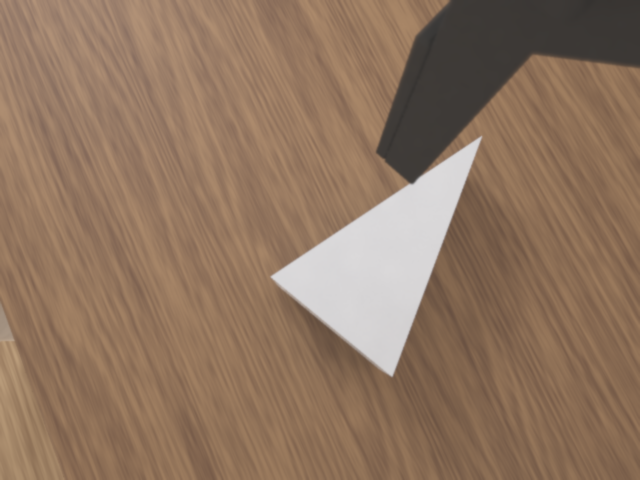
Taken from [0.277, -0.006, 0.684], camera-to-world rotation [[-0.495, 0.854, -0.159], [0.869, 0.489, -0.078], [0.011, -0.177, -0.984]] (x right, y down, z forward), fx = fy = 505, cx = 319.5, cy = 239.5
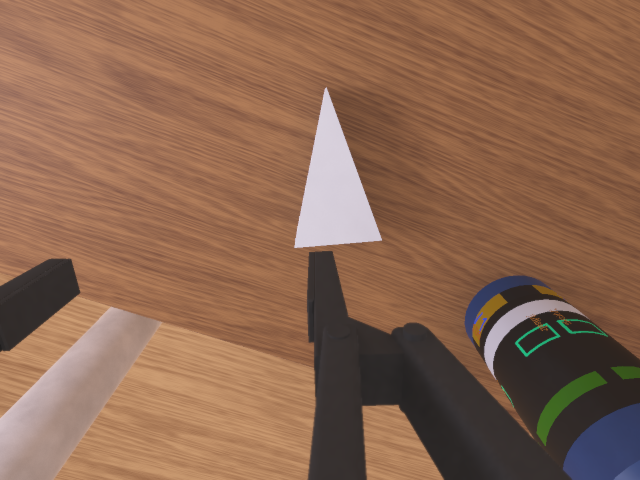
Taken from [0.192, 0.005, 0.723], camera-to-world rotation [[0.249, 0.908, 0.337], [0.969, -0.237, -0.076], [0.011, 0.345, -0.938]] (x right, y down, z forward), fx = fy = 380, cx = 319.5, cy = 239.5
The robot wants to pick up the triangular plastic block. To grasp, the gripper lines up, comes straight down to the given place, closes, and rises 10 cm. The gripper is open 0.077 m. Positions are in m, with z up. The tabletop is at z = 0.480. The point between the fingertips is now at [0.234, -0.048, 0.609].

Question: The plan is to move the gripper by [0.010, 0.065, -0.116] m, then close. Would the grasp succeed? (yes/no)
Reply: yes
